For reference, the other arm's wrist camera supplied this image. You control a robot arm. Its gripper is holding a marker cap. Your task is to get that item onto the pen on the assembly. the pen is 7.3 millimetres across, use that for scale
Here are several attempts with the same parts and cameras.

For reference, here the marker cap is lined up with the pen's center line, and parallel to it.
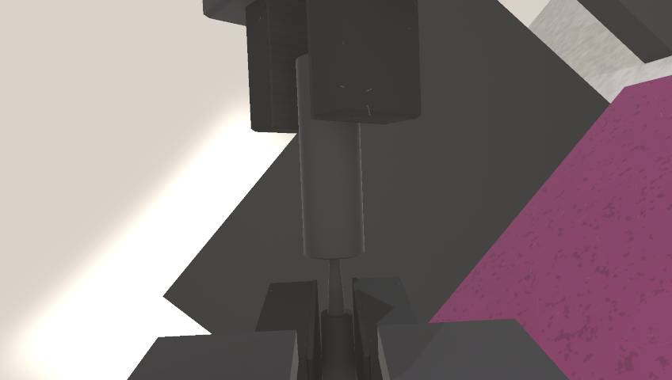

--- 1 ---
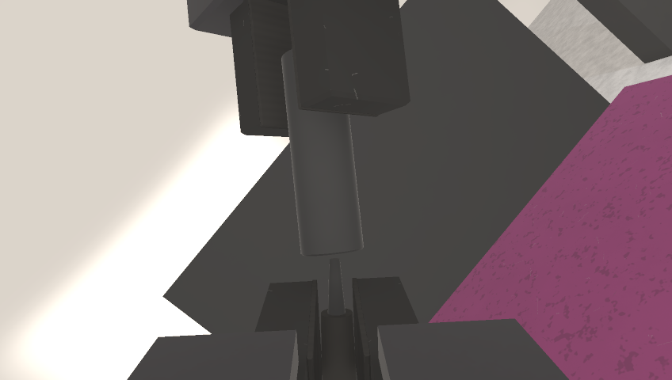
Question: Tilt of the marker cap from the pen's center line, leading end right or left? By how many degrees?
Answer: 4° right

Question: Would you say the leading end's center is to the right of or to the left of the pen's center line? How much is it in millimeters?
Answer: 0 mm

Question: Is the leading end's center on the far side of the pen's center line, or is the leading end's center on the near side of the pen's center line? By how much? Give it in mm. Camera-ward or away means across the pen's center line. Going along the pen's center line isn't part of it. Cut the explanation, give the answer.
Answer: 4 mm to the near side

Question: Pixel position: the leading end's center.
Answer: x=332, y=251

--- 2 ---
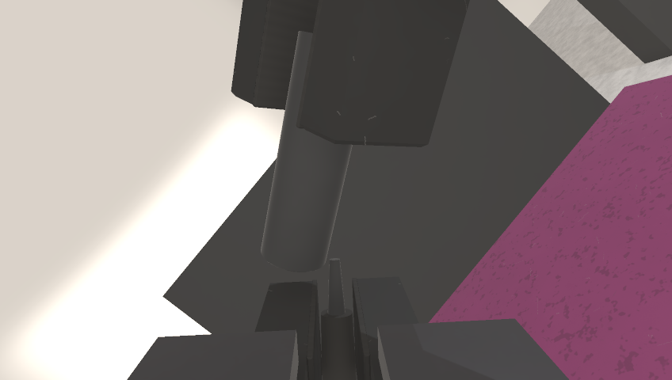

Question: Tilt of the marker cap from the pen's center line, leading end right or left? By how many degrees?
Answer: 13° left

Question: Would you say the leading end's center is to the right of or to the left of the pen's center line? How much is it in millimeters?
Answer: 8 mm left

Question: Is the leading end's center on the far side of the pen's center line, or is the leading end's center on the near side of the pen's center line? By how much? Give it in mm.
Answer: 7 mm to the near side

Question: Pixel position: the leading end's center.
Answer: x=293, y=255

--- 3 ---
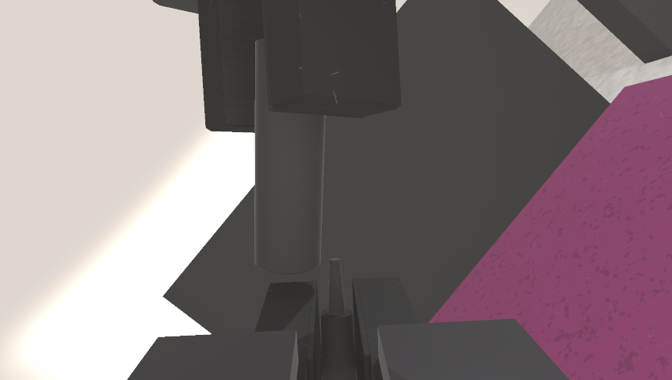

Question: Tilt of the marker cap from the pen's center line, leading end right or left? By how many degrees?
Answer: 4° left

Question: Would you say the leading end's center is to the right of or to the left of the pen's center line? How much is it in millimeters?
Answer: 9 mm left

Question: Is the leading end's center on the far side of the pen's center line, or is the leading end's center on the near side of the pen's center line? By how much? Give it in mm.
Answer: 7 mm to the near side

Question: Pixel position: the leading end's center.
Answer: x=287, y=262

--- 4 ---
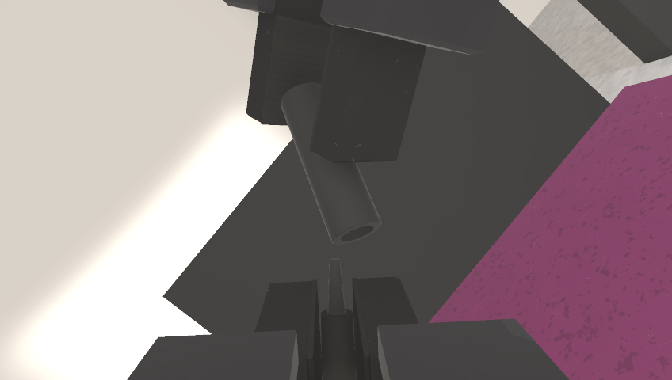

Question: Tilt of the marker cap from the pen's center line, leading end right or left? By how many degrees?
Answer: 18° right

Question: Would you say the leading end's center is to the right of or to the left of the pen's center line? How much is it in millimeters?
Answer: 5 mm right

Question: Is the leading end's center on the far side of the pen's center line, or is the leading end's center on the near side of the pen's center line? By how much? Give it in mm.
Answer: 10 mm to the far side

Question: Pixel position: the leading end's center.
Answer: x=357, y=233

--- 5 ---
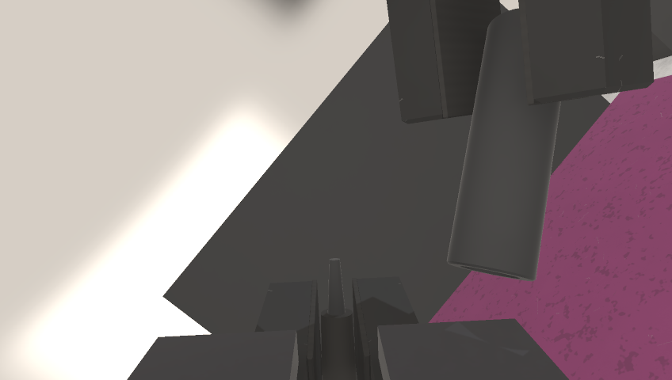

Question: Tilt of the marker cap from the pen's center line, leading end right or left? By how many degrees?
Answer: 13° left

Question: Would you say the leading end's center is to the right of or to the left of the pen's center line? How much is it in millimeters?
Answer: 26 mm right

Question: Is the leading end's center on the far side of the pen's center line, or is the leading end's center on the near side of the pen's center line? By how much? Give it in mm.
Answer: 21 mm to the near side

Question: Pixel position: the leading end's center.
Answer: x=489, y=272

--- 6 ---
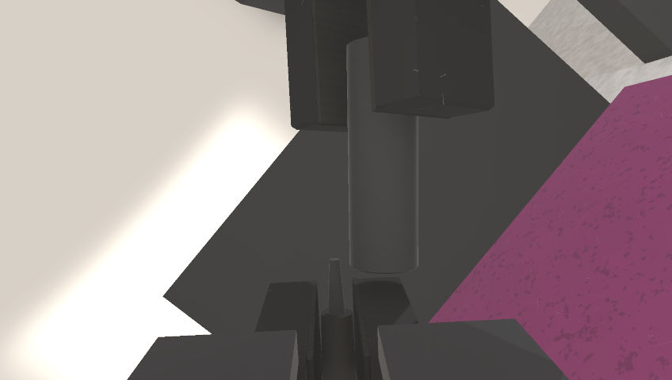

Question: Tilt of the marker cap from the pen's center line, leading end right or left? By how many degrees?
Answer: 1° left

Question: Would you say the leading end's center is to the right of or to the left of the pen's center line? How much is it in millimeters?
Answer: 9 mm right

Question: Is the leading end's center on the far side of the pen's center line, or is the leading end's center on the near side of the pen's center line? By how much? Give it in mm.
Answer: 9 mm to the near side

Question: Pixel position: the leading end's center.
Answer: x=383, y=265

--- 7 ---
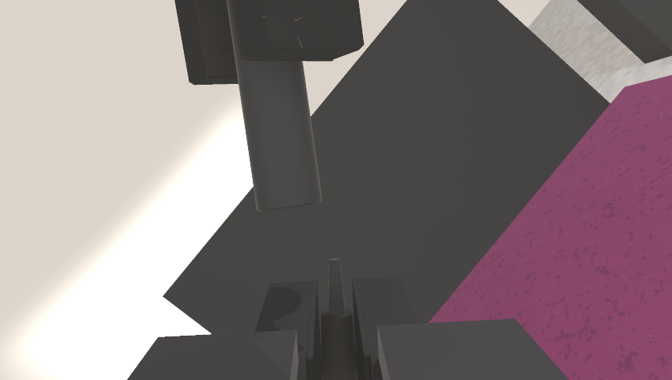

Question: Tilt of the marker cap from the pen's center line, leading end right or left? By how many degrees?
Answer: 6° right

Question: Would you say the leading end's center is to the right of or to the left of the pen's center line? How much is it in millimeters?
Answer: 8 mm left

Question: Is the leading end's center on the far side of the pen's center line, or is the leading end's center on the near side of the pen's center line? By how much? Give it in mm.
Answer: 6 mm to the near side

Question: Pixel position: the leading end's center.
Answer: x=290, y=206
